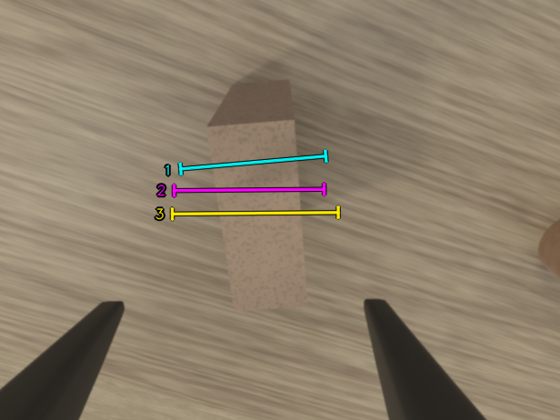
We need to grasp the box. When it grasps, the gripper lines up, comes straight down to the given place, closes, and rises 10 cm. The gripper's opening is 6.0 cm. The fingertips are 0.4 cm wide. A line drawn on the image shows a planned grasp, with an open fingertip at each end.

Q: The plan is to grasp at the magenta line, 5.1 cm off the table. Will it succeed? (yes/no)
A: yes
